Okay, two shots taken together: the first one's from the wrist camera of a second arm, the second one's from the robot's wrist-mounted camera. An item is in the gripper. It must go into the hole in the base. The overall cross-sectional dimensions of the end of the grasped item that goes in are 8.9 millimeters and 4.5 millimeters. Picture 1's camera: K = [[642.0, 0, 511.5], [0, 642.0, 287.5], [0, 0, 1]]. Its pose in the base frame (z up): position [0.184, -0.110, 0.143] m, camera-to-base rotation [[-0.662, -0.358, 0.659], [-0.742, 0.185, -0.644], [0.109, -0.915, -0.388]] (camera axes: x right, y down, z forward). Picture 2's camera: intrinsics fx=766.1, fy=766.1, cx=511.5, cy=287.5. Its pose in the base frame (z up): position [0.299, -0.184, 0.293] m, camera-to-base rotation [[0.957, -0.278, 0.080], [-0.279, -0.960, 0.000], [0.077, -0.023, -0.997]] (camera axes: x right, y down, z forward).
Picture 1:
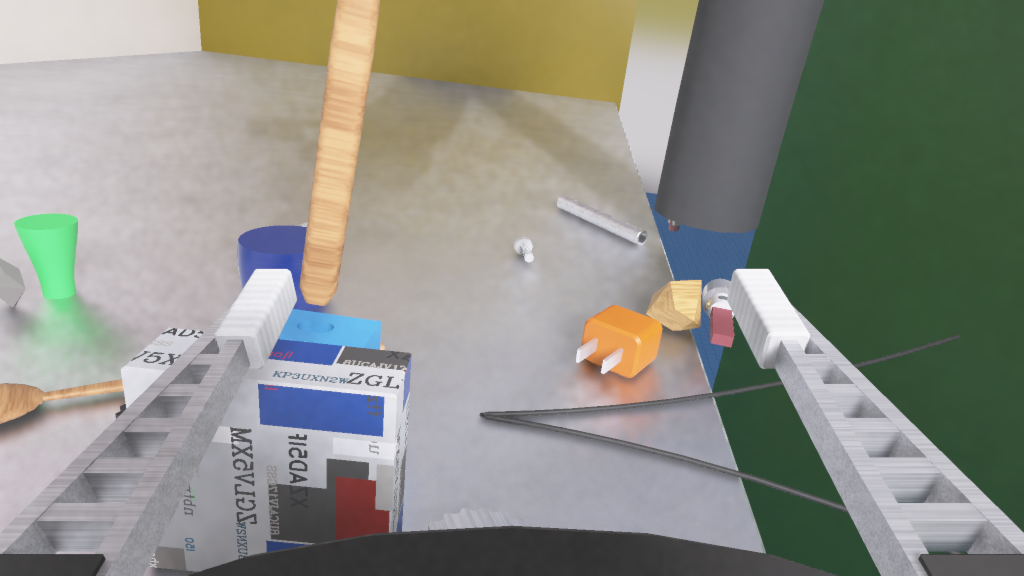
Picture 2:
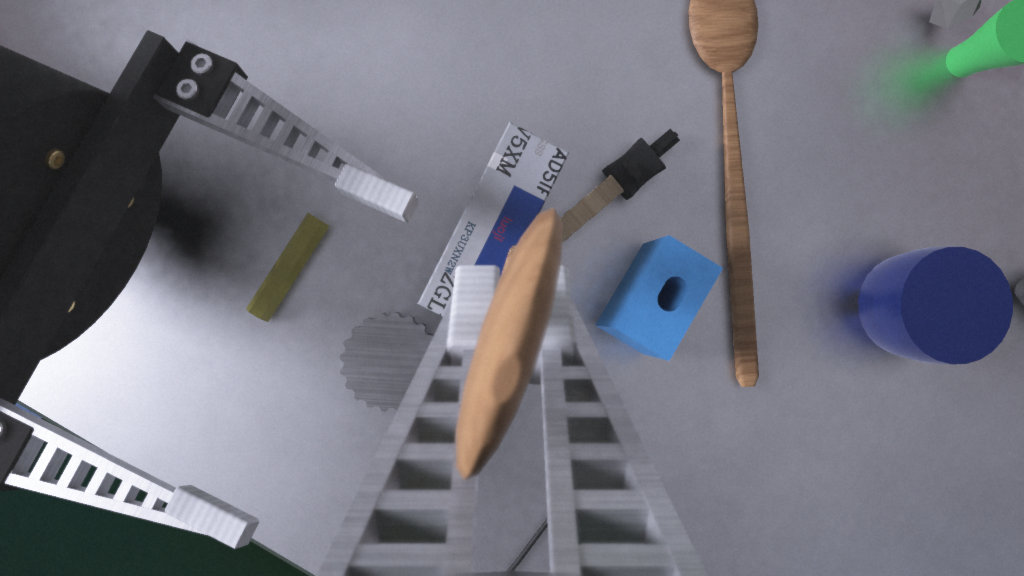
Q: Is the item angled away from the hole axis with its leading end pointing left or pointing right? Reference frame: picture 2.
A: right

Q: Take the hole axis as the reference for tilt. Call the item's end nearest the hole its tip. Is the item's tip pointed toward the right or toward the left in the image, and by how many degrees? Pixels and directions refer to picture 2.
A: Toward the right, 4.8°

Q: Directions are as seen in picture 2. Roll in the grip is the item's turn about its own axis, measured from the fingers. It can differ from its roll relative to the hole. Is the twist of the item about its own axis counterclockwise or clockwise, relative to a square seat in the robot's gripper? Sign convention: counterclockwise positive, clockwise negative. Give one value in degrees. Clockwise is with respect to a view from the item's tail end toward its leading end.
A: -18.8

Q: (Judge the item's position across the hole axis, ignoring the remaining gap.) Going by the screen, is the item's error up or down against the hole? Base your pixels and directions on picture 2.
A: The error is up on the screen.

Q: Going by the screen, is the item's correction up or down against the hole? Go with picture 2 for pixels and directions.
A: The correction is down on the screen.

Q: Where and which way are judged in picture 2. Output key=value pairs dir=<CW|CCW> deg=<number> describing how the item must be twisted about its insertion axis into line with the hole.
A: dir=CW deg=12.3

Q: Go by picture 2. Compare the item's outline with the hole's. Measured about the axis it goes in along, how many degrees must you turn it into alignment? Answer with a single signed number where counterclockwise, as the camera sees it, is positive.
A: -12.3 degrees

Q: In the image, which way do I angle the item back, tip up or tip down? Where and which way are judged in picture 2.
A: Tip down

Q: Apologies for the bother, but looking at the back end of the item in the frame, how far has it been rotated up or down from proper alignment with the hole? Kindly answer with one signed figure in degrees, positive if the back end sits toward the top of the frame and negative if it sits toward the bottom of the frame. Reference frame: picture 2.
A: -6.6°
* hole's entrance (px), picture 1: [315, 326]
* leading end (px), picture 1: [316, 302]
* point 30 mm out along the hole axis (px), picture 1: [314, 245]
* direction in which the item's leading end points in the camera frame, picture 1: [-0.25, 0.88, 0.40]
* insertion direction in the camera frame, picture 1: [-0.11, 0.92, 0.39]
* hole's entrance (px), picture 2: [672, 293]
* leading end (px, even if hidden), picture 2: [514, 259]
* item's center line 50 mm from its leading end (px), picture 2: [513, 271]
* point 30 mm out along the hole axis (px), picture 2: [700, 292]
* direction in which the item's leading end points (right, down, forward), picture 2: [0.01, -0.09, 1.00]
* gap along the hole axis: 36.2 mm
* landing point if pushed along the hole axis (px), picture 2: [505, 265]
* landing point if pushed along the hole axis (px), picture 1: [317, 424]

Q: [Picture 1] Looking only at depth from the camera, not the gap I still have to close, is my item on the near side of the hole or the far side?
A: It's on the near side.

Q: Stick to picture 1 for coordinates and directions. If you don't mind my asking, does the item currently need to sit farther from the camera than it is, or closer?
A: farther
